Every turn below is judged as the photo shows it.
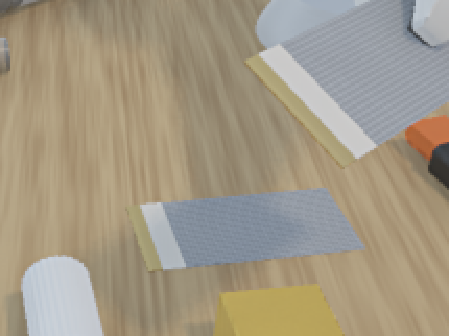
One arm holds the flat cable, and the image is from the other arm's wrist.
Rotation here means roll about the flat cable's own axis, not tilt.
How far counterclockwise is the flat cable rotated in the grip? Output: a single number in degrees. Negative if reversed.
21
